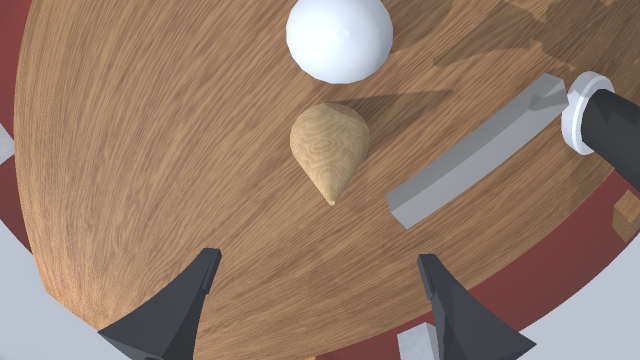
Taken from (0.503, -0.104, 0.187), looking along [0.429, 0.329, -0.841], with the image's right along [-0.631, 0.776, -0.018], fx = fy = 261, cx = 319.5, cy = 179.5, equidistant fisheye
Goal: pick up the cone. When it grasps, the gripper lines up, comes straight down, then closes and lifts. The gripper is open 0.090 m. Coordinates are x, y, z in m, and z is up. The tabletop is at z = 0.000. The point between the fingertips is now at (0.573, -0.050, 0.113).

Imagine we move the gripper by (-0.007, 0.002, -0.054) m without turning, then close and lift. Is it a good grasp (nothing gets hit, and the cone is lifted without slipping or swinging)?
Yes

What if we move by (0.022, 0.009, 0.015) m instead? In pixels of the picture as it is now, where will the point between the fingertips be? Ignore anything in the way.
(302, 311)

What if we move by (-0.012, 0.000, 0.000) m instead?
(337, 244)
